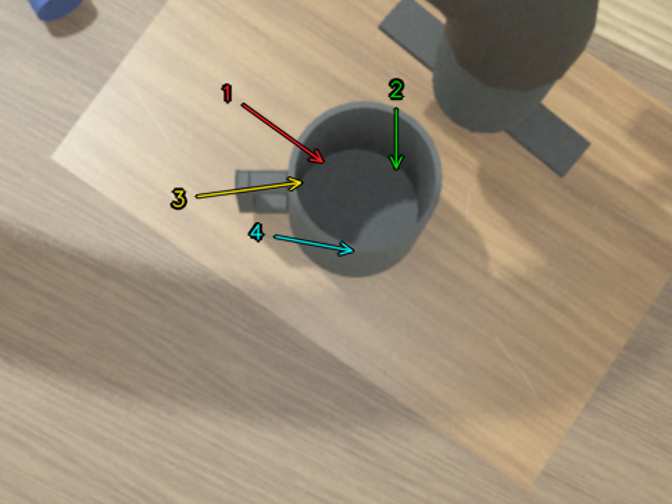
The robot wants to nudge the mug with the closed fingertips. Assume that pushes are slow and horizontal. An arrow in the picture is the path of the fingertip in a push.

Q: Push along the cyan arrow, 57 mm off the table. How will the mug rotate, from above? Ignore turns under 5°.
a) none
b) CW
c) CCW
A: c
